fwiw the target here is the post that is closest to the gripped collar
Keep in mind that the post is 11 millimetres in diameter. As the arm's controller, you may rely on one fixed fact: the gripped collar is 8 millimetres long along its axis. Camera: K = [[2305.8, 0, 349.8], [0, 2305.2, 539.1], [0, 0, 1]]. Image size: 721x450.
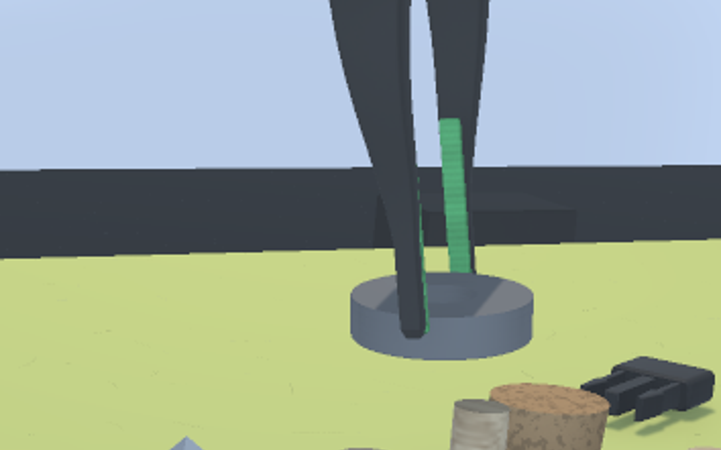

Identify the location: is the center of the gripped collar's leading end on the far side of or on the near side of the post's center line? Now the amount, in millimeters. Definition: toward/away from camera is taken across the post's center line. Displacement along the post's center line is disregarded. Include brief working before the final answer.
Bottom at (441, 335), post at (481, 406)
Gap along the axis ≈ 12.8 mm
Pushed straight on, it lands at (435, 399)
Its miss has a component of 2.2 px to the far side
Scale that way ≈ 1.25 px/mm
Offset = 2.2 / 1.25 = 1.8 mm
So: Far side, 1.8 mm
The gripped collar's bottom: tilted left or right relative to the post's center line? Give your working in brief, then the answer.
Bottom at (441, 335)
10 mm back along its center line: (442, 285)
If it were straight, that would be at (446, 285)
The difference has a component of 4.1 px left
At about 5.17 px/mm, that's 4.1 / 5.17 = 0.8 mm
Its tail end leans asin(0.8 / 10) = 5° that way, so its bottom points right
So: Right
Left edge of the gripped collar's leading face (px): (351, 334)
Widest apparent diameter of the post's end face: 56 px
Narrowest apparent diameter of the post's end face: 14 px
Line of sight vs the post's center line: 76°
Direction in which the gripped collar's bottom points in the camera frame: [0.00, 0.94, 0.35]
